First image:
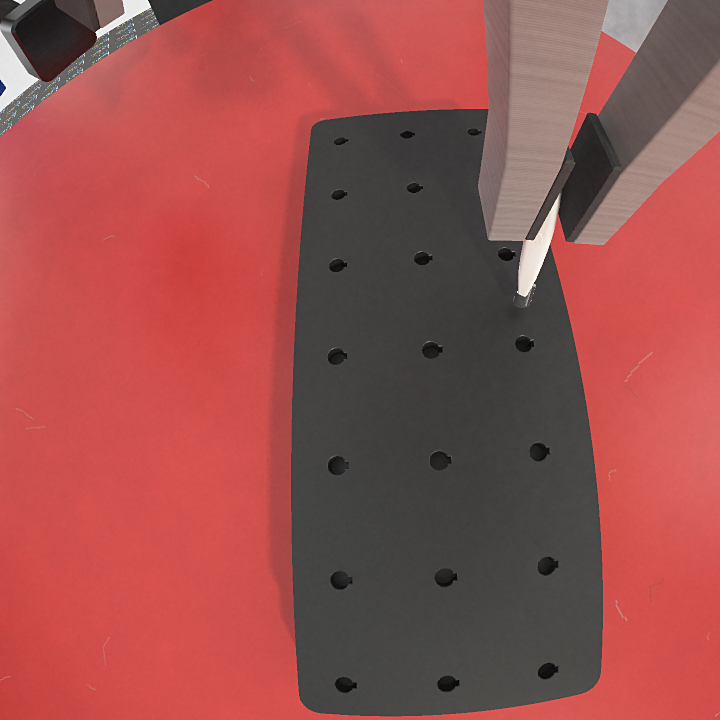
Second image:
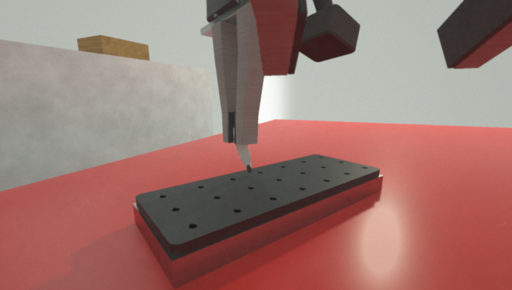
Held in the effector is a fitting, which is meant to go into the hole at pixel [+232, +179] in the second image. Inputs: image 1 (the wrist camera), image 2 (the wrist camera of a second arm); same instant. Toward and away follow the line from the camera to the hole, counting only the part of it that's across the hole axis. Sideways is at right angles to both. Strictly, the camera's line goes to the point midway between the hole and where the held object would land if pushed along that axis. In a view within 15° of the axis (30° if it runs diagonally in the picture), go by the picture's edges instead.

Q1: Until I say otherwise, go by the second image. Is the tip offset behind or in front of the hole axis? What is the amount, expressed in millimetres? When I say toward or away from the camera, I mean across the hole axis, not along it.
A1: 10.4 mm behind

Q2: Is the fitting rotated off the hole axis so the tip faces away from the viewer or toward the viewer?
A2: away

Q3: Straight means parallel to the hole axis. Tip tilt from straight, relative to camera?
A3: 6° away from the camera.

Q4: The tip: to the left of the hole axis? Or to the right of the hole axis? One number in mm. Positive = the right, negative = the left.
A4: 14.9

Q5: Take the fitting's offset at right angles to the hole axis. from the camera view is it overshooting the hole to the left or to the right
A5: to the right

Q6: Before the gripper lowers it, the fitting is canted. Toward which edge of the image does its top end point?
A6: Left

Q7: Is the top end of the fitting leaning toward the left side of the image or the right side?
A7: Left side

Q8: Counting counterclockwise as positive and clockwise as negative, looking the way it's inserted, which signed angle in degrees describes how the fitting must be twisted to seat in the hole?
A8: 30°

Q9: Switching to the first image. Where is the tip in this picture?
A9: [520, 302]

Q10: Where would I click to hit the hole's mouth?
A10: [505, 253]

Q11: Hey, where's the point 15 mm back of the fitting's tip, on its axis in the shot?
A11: [532, 260]

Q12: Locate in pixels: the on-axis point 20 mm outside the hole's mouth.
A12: [518, 211]

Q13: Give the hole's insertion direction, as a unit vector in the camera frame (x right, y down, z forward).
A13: [0.10, 0.35, 0.93]

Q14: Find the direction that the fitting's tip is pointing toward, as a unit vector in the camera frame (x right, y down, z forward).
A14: [0.04, 0.61, 0.79]

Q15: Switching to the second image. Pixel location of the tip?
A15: [250, 171]

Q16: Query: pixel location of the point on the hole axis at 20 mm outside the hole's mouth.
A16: [232, 156]

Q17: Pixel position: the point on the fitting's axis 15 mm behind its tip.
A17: [245, 156]

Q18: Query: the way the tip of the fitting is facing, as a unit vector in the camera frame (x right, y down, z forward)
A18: [0.28, 0.90, 0.32]

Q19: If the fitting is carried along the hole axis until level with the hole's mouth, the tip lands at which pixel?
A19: [250, 174]

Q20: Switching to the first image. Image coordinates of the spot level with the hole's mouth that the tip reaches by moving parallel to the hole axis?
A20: [517, 307]
